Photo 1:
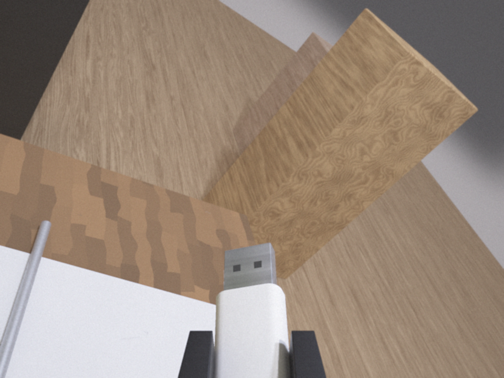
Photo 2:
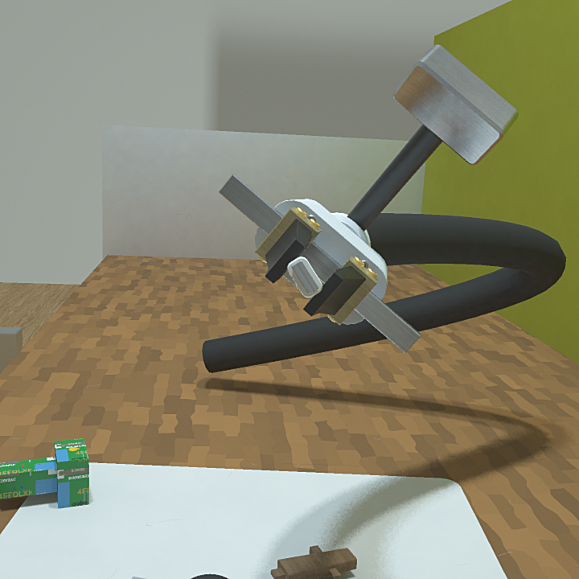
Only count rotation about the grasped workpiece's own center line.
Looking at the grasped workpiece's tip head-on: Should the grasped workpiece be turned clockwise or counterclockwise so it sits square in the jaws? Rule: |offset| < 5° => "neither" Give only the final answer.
counterclockwise

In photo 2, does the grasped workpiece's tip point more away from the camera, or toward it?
toward
